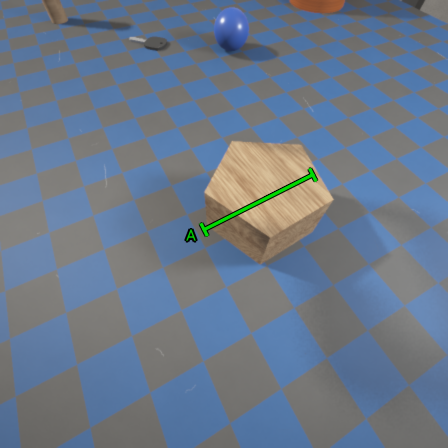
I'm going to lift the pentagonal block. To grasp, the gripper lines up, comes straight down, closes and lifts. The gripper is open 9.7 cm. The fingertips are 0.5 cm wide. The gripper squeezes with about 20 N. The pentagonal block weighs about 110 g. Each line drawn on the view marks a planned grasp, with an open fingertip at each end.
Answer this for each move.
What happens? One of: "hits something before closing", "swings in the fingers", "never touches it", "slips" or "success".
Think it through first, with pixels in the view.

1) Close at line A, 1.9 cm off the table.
Open fingertips: (204, 229) and (312, 174)
Way in: clear.
The fingers overlap it by 2.3 cm from their tips.
Width at the pads: 7.3 cm
Once gripped, the pads press on it about 20° from head-on.
Weight: about 110 g
Center of mass: (263, 198), 0.0 cm horizontally from the middle of where it's gripped
The pads can hold that.
Answer: success
